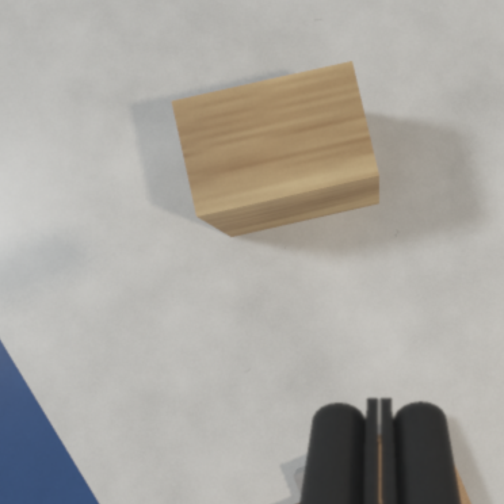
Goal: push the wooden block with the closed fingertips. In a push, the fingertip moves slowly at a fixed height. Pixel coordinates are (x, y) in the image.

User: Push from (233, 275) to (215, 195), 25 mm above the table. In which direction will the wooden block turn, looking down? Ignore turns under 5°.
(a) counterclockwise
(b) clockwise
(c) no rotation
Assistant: b
